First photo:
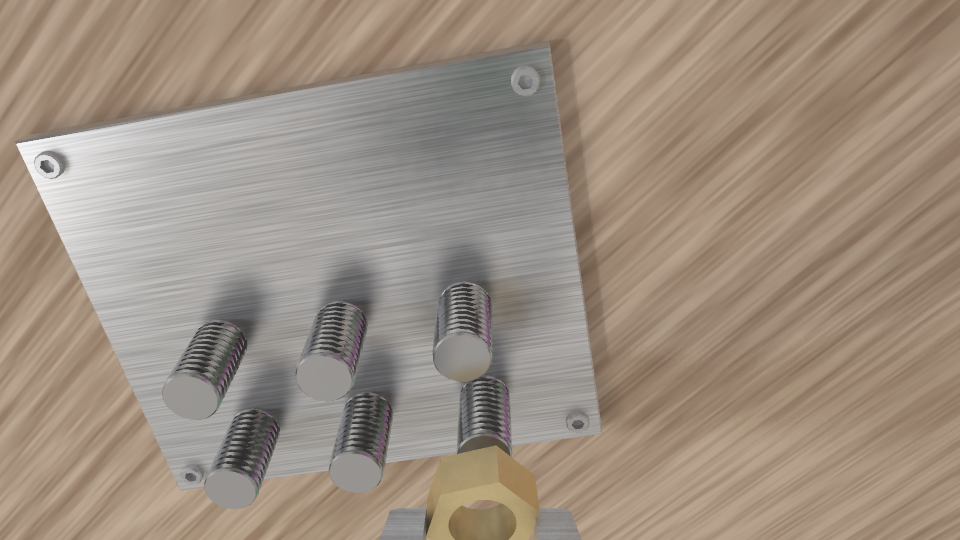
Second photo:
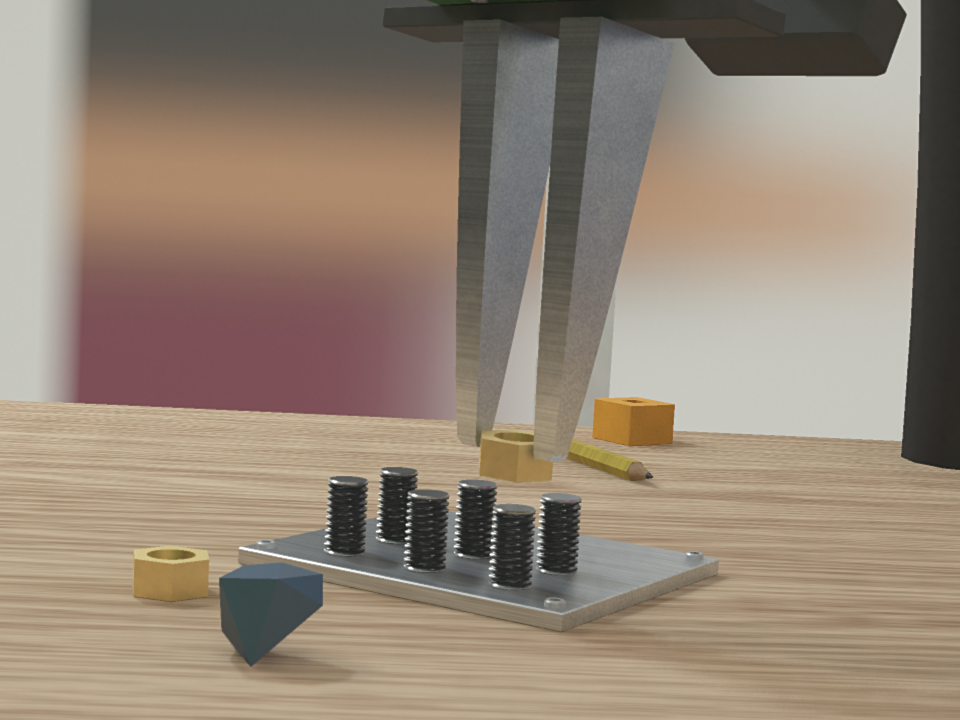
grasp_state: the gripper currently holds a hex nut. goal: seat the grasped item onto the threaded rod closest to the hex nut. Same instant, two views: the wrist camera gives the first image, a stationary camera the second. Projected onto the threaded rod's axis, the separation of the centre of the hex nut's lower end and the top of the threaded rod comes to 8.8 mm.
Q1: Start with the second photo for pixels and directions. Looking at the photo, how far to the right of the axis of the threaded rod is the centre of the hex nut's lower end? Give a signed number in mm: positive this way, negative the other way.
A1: -0.5
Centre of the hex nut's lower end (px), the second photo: (514, 474)
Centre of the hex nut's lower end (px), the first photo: (480, 485)
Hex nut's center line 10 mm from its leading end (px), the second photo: (517, 437)

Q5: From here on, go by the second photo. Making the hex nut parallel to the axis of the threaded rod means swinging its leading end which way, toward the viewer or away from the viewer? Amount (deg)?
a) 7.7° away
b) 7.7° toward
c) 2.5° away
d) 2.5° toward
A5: d

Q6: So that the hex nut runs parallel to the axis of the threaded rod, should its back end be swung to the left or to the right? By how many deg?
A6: Left, 1.3°
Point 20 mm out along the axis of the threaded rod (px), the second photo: (518, 433)
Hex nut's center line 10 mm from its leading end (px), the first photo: (482, 524)
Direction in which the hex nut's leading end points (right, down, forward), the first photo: [-0.04, -0.48, 0.87]
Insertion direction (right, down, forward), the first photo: [0.01, -0.47, 0.88]
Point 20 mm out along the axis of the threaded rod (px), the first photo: (484, 528)
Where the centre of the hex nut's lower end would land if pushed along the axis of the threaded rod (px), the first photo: (480, 456)
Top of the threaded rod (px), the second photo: (514, 507)
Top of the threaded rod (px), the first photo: (484, 456)

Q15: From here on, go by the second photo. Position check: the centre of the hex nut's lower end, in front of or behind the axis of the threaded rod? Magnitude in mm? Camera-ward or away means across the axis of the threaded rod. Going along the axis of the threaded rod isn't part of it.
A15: Behind, 0.5 mm
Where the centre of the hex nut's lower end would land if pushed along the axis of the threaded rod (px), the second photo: (512, 507)
